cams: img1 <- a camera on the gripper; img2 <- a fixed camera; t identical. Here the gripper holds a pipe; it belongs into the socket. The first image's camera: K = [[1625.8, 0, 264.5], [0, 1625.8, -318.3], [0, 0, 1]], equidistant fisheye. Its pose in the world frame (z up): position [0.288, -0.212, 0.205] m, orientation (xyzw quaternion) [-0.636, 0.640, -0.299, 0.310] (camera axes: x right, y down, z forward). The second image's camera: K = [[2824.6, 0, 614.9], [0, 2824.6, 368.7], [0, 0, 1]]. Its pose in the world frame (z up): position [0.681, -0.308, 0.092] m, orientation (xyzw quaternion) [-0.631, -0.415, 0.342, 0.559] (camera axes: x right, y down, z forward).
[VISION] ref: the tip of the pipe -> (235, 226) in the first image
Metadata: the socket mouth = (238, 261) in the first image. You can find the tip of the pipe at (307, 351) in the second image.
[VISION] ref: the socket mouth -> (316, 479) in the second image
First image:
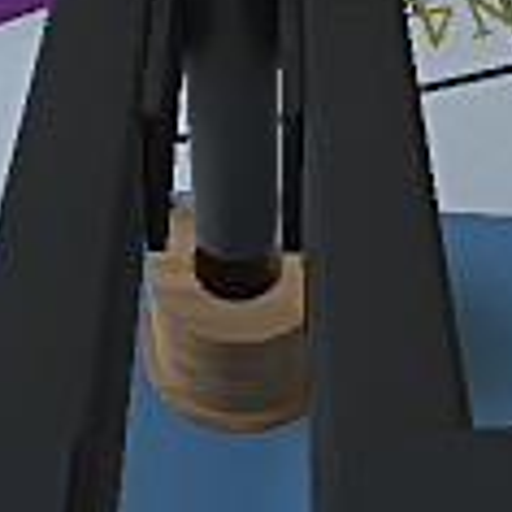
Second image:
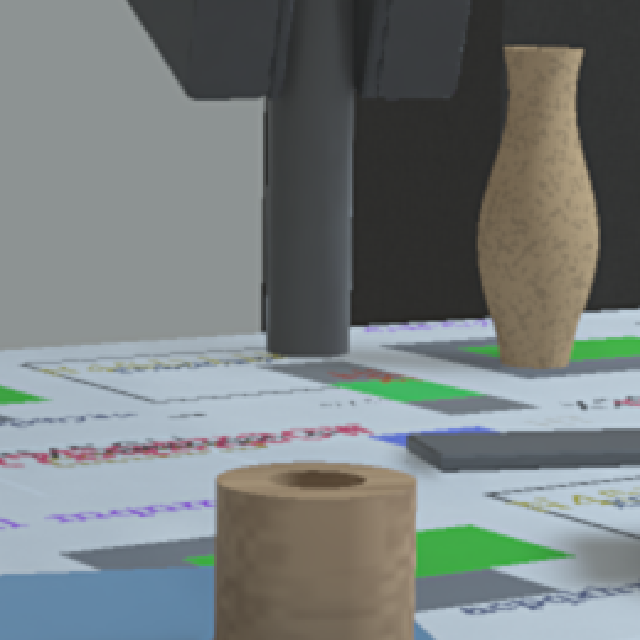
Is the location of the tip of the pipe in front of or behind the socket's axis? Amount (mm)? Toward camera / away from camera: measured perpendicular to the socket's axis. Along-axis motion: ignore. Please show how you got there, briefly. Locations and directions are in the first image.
The first image: tip at (235, 226), socket at (238, 261)
The second image: tip at (307, 351), socket at (316, 479)
Let g be the gap along the axis, d the offset away from the first image's camera, and s the offset to the right in the first image
s ≈ -0.1 mm
In the first image it looks 3.9 mm out along the axis: 0.51 g + 0.86 d = 3.9
In the second image it looks 14.3 mm out along the axis: 0.98 g - 0.17 d - 0.07 s = 14.3
Solving: g = 13.9 mm, d = -3.7 mm
Final answer: In front, 3.7 mm
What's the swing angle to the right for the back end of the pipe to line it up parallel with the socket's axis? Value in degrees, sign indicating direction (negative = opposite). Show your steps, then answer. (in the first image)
Tip at (235, 226)
30 mm back along its center line: (231, 55)
If it were straight, that would be at (226, 64)
The difference has a component of 5.7 px to the right
At about 10.32 px/mm, that's 5.7 / 10.32 = 0.6 mm
Its back end leans asin(0.6 / 30) = 1° that way, so its tip points to the left
Final answer: -1
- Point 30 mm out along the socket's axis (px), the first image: (230, 117)
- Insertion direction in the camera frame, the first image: [0.02, 0.78, 0.63]
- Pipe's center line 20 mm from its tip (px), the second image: (310, 172)
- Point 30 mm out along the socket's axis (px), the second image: (321, 209)
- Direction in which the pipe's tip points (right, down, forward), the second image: [-0.03, 0.98, 0.18]
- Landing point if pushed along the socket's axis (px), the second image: (305, 473)
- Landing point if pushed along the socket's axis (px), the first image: (239, 288)
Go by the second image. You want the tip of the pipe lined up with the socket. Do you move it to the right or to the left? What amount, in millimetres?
Right, 1.3 mm
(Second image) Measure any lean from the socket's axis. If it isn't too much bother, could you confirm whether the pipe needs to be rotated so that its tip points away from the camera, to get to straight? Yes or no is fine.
No
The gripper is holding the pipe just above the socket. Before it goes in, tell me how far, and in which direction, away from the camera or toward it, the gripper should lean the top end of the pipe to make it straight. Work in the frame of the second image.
2 degrees, away from the camera
